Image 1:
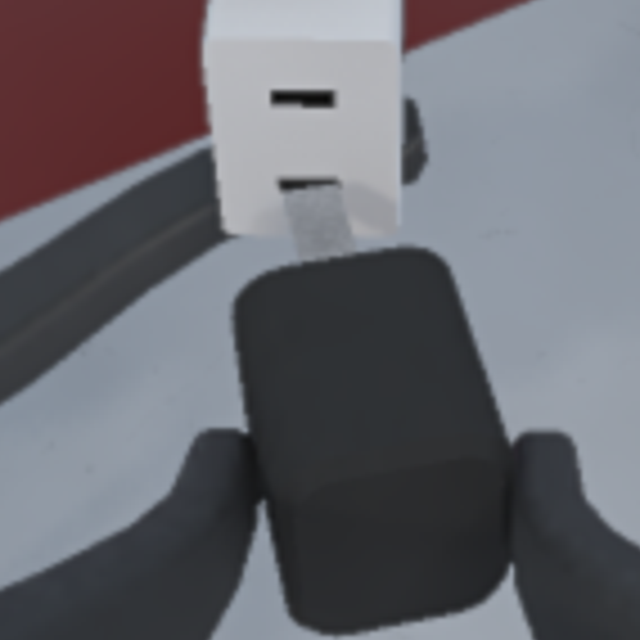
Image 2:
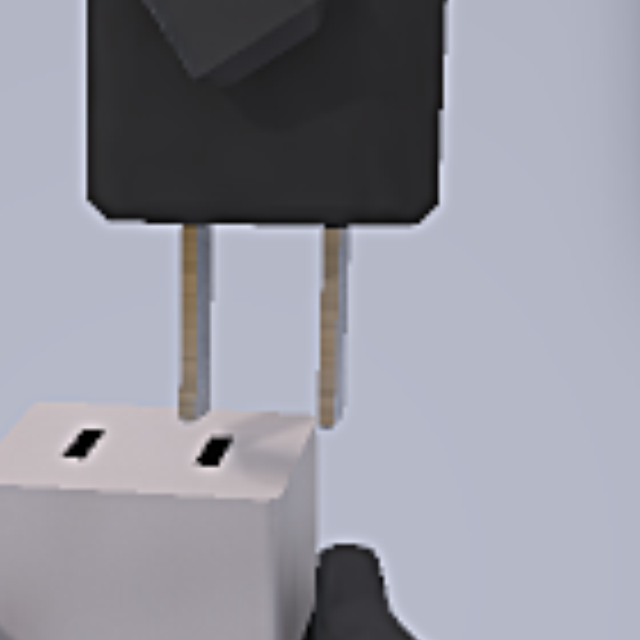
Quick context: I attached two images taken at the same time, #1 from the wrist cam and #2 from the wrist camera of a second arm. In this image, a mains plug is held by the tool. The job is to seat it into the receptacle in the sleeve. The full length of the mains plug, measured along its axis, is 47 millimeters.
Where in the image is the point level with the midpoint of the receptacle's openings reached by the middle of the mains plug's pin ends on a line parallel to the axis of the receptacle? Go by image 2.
(262, 451)
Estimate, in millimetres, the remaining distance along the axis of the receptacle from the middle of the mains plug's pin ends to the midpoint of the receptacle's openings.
2.9 mm
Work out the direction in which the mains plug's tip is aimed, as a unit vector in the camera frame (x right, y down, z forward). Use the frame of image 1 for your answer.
[-0.23, -0.74, 0.63]
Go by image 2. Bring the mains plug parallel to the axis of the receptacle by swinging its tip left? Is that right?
No
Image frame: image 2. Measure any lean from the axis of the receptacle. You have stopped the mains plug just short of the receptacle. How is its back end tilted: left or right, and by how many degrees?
Right, 3.1°
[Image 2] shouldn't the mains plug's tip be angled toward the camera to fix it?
no
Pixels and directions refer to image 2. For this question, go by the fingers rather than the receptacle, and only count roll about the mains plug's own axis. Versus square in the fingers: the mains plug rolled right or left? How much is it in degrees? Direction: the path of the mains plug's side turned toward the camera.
0.0°
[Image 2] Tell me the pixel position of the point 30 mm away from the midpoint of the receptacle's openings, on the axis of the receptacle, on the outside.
(130, 124)
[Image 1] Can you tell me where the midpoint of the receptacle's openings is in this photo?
(305, 143)
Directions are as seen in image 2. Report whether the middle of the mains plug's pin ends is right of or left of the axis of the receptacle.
Right
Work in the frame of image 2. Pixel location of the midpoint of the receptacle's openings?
(148, 447)
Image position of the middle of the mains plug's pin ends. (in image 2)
(262, 421)
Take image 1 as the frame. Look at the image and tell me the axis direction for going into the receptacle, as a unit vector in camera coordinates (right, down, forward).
[0.00, -0.76, 0.65]
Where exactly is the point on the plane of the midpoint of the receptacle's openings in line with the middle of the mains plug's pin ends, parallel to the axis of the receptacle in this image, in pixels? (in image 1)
(314, 213)
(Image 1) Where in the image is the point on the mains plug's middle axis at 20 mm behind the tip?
(347, 354)
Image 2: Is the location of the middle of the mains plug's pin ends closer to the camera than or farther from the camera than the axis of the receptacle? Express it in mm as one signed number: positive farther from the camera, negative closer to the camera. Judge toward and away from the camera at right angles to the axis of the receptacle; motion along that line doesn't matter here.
-2.1
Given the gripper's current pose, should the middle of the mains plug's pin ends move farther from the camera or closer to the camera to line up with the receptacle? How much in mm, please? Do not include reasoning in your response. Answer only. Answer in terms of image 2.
2.1 mm farther
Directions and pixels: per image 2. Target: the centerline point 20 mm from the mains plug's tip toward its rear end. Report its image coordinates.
(266, 199)
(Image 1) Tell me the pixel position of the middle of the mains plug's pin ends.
(313, 231)
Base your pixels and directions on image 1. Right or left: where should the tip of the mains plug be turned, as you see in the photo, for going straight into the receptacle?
right
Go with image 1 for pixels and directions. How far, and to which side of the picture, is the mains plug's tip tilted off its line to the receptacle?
13.6° to the left
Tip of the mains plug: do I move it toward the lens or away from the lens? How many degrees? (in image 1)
Toward the lens, 1.6°
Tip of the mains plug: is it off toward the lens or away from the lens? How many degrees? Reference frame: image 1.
Away from the lens, 1.6°
